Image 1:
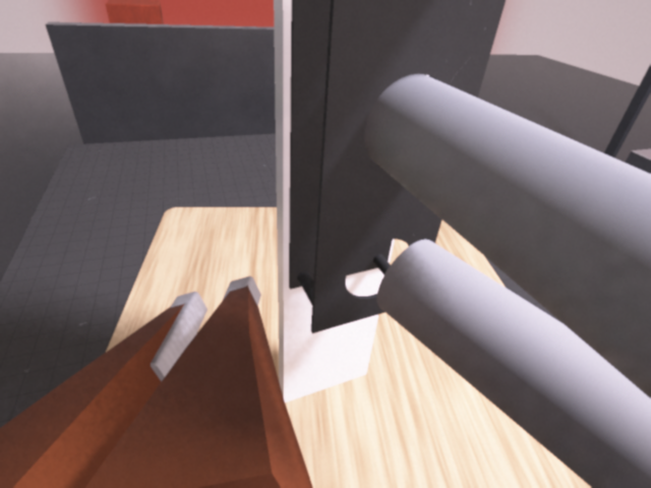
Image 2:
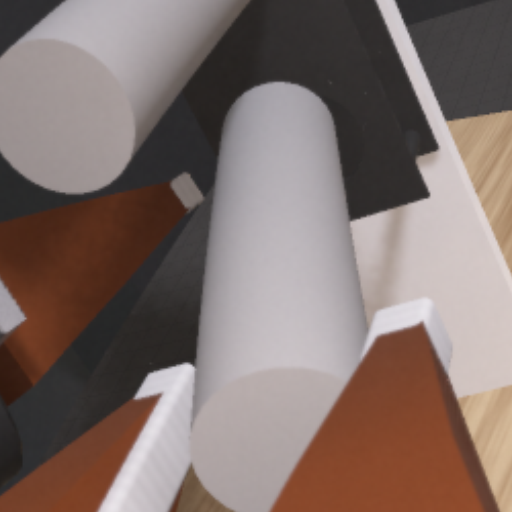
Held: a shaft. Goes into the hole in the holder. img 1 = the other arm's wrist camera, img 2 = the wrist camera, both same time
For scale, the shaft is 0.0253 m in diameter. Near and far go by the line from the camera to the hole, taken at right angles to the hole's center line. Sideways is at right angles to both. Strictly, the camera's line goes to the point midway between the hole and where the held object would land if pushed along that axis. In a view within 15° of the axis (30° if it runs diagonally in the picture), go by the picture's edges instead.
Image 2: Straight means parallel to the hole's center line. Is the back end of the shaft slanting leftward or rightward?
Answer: It slants rightward.
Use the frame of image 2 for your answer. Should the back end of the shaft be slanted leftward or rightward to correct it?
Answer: It should be slanted leftward.
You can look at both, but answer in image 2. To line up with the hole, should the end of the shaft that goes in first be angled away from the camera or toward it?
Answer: toward
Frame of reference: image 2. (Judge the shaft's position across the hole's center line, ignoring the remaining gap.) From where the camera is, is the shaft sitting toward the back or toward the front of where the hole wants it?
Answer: front
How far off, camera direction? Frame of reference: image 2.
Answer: 6.2 mm too close to the camera.
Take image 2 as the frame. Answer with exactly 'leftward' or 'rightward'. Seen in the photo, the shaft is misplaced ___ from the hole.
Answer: leftward
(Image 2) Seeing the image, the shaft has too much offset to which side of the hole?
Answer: The left
